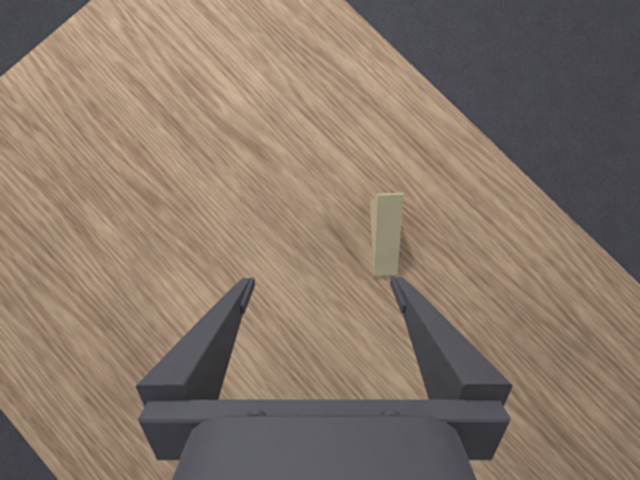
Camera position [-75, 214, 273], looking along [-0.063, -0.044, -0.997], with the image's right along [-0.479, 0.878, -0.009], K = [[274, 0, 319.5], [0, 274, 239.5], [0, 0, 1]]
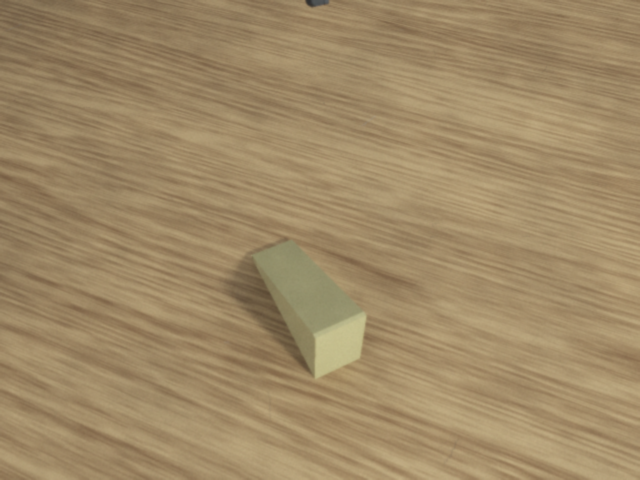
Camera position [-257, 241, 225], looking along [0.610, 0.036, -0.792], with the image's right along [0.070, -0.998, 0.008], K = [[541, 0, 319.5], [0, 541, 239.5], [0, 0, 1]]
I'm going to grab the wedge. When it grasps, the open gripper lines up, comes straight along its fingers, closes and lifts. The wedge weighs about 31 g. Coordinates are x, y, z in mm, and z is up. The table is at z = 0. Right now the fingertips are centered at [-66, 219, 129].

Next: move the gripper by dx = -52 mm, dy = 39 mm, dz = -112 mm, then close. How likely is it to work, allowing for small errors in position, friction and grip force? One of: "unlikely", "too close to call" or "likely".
too close to call

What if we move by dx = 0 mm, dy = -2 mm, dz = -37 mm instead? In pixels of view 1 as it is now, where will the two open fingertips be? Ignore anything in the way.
[266, 275] and [373, 274]

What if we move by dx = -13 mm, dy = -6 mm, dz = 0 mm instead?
[257, 253] and [391, 252]
